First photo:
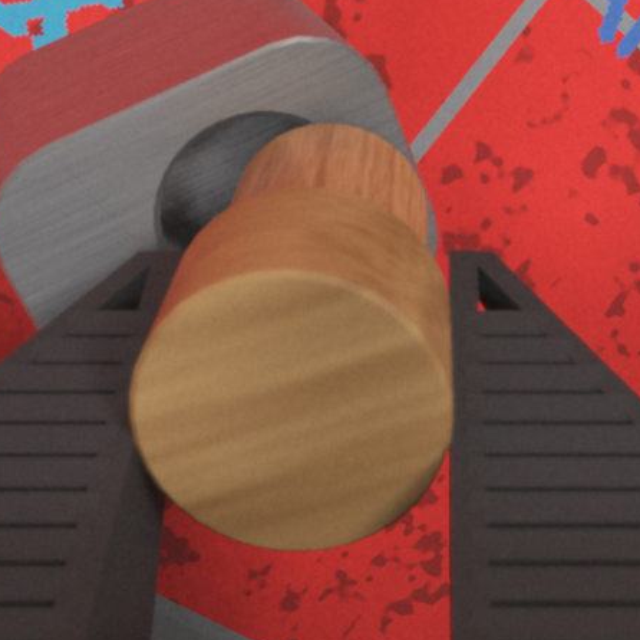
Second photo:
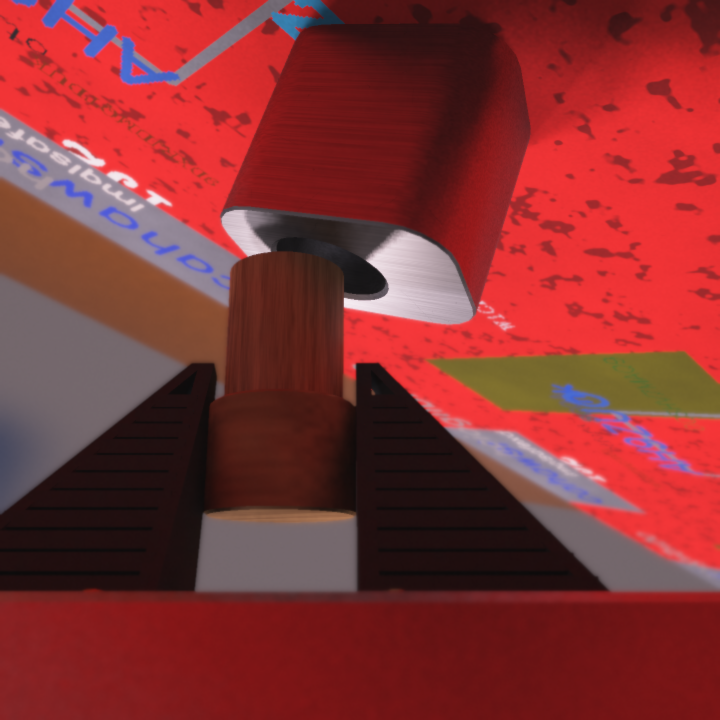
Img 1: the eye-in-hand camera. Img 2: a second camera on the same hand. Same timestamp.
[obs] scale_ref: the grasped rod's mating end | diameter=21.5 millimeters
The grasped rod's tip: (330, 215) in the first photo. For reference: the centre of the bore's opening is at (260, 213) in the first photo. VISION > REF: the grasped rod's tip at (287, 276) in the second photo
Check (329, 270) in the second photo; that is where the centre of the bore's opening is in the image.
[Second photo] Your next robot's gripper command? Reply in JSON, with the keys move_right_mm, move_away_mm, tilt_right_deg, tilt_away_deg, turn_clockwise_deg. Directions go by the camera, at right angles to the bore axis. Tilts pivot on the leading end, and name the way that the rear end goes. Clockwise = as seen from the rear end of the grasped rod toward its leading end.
{"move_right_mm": 7.0, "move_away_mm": -1.5, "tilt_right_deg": -18, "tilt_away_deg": 4, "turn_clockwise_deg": 0}
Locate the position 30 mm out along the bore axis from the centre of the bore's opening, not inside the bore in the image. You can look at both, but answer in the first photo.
(326, 324)
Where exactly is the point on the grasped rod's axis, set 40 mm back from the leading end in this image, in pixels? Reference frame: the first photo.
(296, 390)
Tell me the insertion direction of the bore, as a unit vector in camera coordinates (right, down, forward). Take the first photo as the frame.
[-0.32, -0.37, 0.87]
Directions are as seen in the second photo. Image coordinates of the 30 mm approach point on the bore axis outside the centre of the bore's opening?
(274, 417)
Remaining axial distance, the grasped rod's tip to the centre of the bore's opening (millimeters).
3.6 mm
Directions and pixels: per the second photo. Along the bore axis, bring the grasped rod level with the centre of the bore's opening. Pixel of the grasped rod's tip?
(293, 260)
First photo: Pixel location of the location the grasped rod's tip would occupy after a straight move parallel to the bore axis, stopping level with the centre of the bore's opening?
(323, 205)
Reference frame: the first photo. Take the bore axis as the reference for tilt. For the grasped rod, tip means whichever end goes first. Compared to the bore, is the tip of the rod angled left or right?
Right.
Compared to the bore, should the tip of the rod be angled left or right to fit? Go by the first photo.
Left.
